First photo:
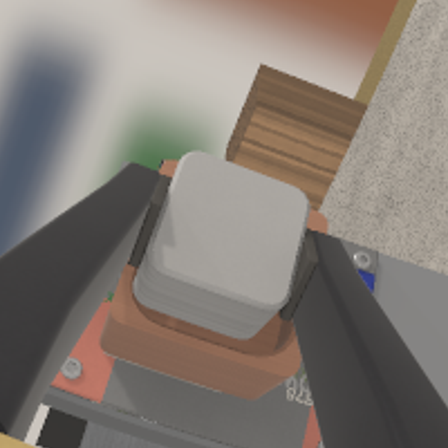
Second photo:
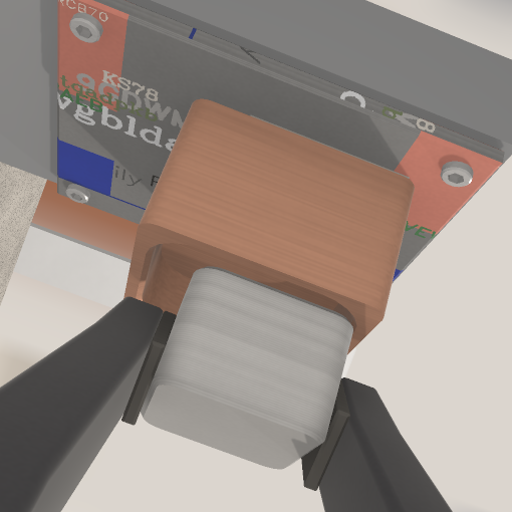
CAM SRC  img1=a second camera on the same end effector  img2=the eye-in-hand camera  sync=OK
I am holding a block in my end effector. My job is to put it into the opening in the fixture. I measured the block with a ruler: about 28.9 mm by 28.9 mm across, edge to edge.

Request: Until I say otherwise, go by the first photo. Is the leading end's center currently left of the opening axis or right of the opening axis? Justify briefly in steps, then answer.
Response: Leading end at [208, 266], opening at [227, 264]
Gap along the axis ≈ 0.2 mm
Pushed straight in, it lands at [208, 267]
Its miss has a component of 18.9 px left
Scale that way ≈ 4.37 px/mm
Offset = 18.9 / 4.37 = 4.3 mm
=> left

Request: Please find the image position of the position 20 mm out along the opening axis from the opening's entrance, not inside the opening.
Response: [252, 226]

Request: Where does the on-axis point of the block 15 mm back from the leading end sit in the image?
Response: [225, 239]

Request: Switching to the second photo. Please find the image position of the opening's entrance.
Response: [239, 314]

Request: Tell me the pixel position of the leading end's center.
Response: [261, 318]

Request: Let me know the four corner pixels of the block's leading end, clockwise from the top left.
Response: [204, 261], [355, 319], [309, 366], [180, 318]

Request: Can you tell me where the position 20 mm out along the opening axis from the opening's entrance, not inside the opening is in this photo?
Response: [204, 416]

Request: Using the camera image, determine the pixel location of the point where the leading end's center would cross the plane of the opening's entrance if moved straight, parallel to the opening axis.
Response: [261, 317]

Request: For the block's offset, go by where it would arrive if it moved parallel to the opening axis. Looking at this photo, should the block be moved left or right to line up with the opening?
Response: It should be moved left.

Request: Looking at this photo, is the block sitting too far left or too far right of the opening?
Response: It's sitting too far right.
